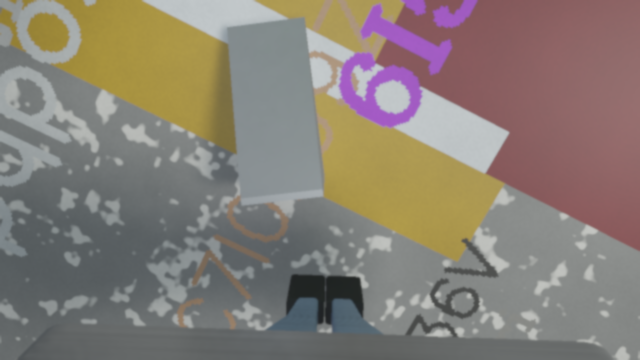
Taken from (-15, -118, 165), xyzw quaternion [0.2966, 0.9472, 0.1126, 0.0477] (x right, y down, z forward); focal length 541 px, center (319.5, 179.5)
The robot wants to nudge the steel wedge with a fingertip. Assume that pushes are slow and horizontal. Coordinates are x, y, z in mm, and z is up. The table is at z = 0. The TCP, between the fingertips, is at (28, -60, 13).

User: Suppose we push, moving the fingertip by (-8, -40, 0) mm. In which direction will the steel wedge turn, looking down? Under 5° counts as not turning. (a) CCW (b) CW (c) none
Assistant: b

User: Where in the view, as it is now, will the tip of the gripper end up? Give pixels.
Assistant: (269, 167)

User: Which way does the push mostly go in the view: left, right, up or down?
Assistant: up

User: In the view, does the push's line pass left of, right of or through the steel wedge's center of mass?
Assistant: Left of it

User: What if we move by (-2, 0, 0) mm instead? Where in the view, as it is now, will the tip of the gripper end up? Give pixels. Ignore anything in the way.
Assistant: (330, 283)

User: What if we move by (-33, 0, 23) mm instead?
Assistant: (430, 258)

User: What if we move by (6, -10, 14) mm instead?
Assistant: (285, 291)
